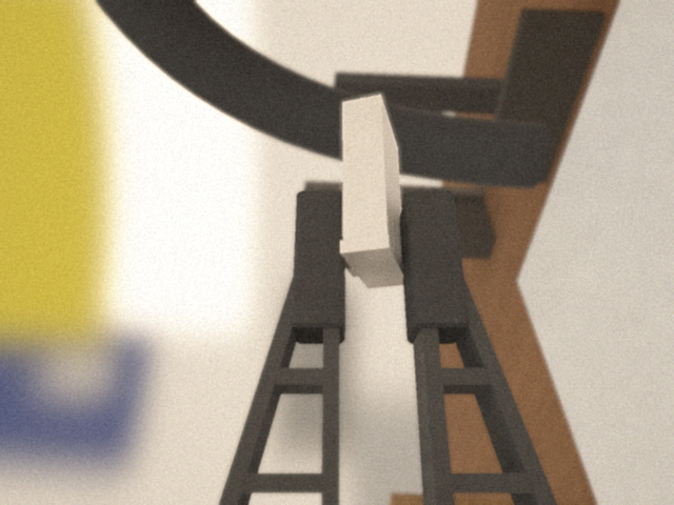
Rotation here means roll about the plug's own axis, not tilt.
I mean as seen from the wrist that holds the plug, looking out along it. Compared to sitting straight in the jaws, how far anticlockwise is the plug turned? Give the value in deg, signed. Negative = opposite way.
17

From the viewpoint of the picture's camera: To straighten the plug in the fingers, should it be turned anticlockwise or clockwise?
Clockwise

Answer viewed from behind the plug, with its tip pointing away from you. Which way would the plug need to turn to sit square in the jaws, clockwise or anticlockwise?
Clockwise

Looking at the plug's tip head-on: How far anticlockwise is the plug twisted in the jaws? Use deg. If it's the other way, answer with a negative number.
-17
